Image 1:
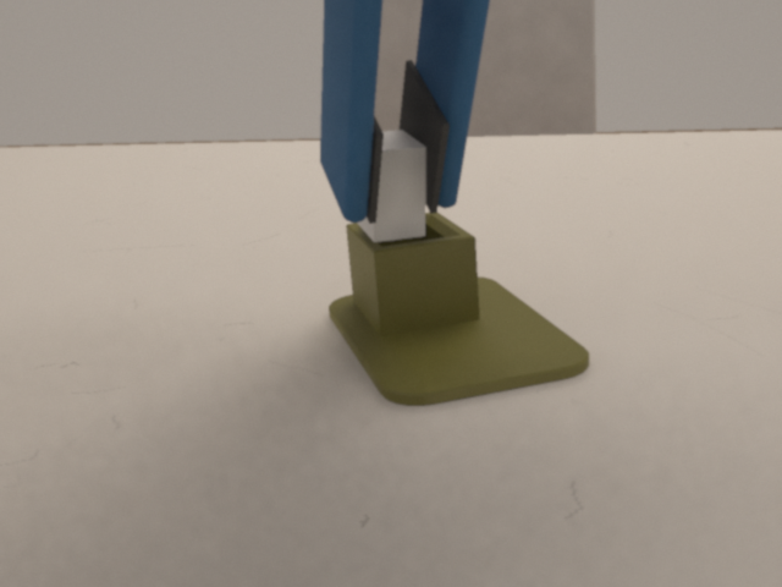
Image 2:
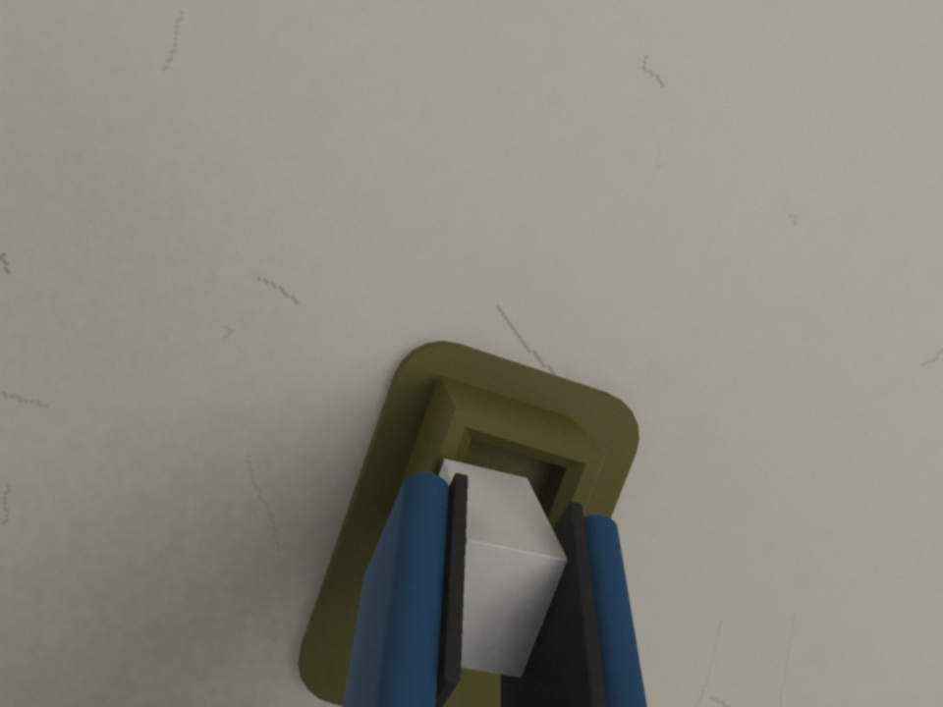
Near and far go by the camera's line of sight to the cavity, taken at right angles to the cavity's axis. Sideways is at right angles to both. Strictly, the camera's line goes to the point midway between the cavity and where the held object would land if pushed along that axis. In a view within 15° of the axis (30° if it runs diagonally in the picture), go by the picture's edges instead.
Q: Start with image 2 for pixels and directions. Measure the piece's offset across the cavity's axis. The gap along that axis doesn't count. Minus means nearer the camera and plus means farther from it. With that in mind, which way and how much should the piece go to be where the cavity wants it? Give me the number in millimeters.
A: +2.4 mm

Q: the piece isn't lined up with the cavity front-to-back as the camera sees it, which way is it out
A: forward, toward the camera

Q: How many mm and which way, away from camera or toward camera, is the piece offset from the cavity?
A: 2.4 mm toward the camera.

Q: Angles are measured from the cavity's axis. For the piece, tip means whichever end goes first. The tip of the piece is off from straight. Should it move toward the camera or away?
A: away

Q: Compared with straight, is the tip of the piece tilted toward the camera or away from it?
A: The tip is tilted 6° toward the camera.

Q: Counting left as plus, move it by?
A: -4.1 mm

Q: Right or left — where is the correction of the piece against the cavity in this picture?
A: Right

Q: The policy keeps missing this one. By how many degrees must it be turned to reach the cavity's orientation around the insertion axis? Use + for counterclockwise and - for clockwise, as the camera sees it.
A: -3°
